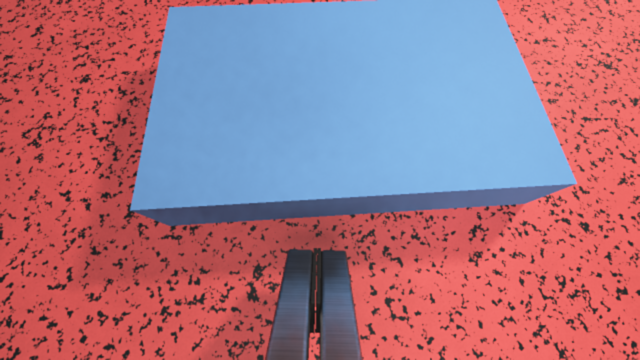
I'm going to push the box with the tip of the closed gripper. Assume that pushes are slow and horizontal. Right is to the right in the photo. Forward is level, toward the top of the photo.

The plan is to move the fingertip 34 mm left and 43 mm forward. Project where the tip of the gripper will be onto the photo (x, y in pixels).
(242, 163)

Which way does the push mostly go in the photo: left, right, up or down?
up

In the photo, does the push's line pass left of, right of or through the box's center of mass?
Left of it

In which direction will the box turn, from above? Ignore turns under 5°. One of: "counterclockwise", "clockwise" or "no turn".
clockwise
